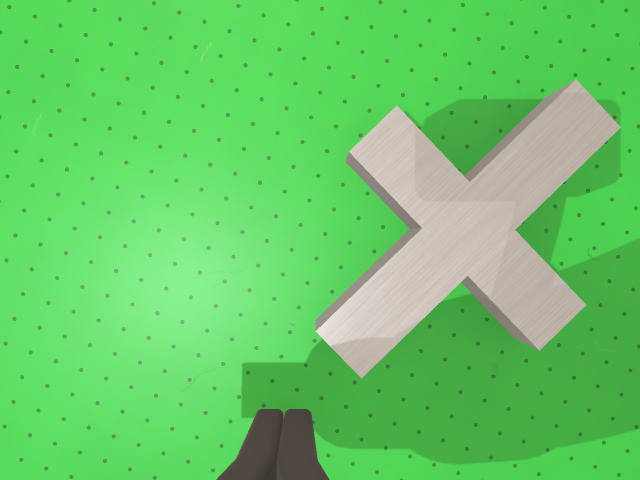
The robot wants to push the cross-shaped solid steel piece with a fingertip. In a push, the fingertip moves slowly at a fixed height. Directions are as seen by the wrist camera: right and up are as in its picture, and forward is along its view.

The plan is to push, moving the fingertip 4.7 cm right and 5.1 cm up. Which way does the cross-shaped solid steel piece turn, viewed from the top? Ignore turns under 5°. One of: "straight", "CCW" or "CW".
straight

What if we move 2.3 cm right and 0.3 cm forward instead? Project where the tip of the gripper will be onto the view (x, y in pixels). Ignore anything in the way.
(347, 422)

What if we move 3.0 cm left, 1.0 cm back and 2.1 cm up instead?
(191, 379)

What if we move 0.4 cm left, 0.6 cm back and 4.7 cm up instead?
(269, 300)

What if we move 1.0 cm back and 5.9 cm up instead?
(281, 265)
